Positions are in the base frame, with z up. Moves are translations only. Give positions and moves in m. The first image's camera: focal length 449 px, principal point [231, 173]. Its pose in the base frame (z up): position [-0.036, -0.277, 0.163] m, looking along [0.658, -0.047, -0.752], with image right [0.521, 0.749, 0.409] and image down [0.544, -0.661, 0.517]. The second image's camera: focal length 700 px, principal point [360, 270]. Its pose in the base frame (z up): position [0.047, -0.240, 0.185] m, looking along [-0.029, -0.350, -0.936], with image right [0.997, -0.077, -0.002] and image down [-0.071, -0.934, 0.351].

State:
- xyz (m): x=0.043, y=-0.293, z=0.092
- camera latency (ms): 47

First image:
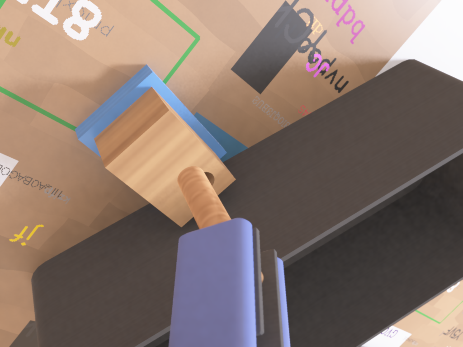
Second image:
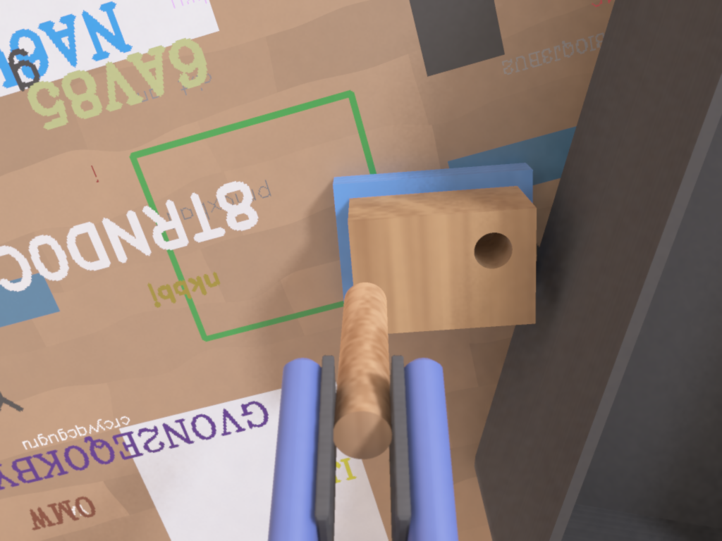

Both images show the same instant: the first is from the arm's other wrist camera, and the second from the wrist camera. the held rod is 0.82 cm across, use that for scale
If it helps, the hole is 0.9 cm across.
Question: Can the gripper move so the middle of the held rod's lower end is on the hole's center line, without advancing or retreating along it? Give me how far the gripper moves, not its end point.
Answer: x=0.030, y=-0.003, z=0.000
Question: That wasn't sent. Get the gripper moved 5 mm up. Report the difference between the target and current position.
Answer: x=0.000, y=0.000, z=0.005
